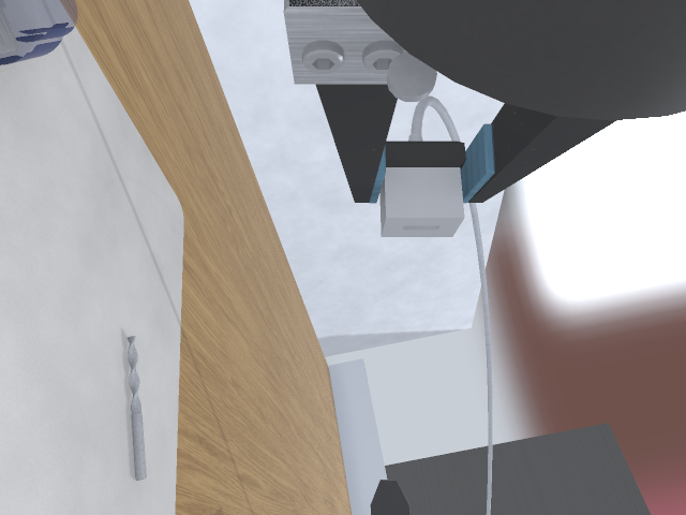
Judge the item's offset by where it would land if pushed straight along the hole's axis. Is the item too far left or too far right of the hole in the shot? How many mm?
Left, 11.6 mm
